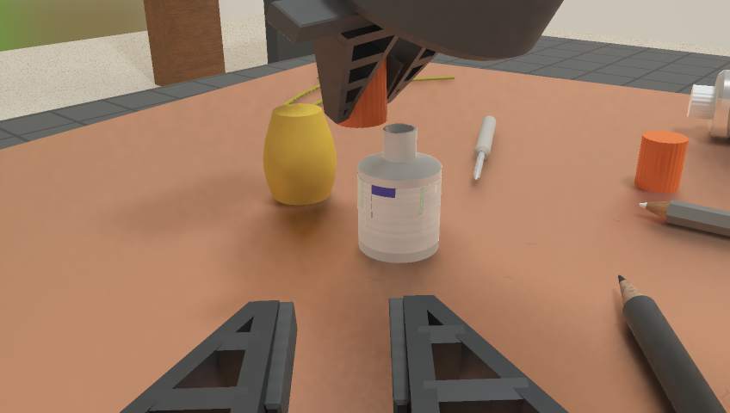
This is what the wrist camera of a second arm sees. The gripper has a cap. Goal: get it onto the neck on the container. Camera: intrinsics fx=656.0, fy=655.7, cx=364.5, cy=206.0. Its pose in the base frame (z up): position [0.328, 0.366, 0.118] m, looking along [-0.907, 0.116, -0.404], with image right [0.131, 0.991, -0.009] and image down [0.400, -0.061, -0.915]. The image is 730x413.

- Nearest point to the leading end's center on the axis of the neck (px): [400, 127]
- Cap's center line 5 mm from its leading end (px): [360, 107]
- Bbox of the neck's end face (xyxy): [383, 123, 417, 133]
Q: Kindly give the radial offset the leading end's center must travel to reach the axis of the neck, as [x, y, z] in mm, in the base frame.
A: [10.8, 12.9, 0.0]
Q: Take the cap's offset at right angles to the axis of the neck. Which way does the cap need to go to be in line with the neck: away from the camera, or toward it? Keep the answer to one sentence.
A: It needs to go toward the camera.
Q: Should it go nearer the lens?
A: Yes
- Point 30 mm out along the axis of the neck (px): [401, 44]
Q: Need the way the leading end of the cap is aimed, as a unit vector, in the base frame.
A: [0.00, 0.03, -1.00]
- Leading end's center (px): [361, 120]
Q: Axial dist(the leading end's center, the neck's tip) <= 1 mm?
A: Yes
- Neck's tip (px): [400, 128]
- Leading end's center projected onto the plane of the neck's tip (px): [361, 121]
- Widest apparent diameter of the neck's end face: 34 px
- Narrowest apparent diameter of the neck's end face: 10 px
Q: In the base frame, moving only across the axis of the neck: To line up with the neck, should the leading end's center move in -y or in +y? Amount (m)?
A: 0.013 m +y
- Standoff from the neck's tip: 0.000 m
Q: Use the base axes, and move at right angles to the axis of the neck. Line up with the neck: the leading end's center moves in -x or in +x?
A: +x
